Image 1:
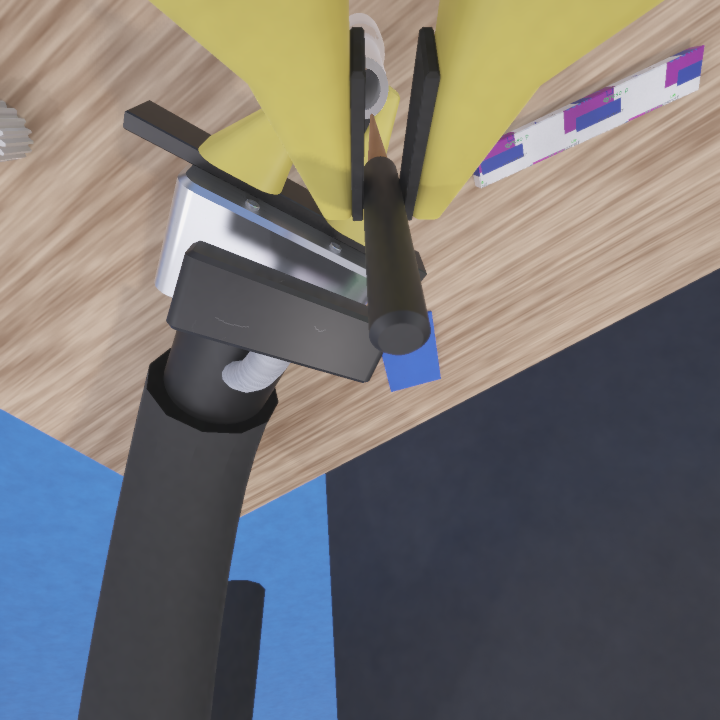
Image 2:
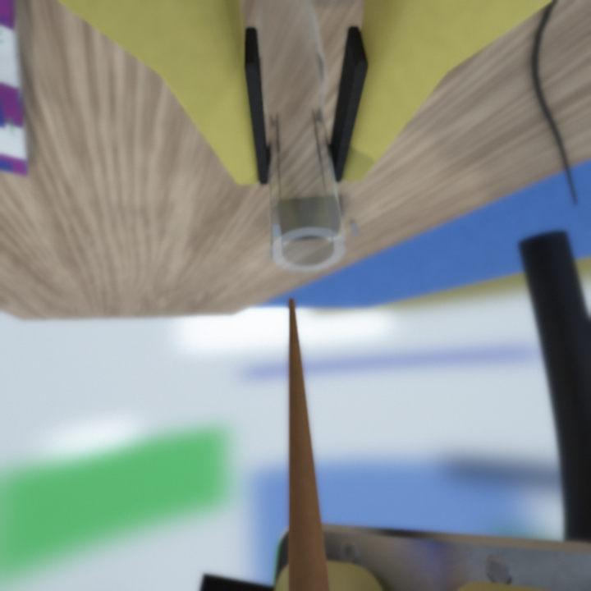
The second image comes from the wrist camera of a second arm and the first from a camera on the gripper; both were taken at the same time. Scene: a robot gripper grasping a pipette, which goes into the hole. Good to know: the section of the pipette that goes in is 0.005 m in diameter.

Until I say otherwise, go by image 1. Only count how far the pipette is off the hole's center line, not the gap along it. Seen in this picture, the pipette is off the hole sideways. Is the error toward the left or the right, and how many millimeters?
Toward the right, 2.2 mm
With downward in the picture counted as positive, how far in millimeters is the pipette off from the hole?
+3.7 mm
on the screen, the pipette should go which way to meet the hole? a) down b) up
b
